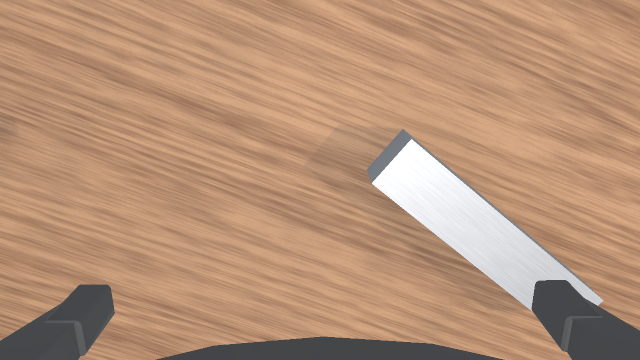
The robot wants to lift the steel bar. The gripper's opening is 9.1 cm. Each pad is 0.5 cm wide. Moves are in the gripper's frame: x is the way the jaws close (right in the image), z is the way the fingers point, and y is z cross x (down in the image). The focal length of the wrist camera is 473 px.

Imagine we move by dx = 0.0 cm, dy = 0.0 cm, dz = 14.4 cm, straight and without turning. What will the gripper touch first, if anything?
The steel bar

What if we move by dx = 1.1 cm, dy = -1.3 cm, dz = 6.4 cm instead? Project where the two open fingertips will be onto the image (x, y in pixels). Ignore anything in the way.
[218, 161] and [488, 159]

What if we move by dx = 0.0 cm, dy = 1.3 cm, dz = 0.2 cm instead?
[125, 342] and [521, 339]

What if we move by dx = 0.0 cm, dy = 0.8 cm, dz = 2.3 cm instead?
[153, 276] and [491, 273]

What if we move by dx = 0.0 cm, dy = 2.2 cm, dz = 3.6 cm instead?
[173, 297] and [472, 295]

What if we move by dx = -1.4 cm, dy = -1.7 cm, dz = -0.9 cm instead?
[9, 248] and [491, 243]
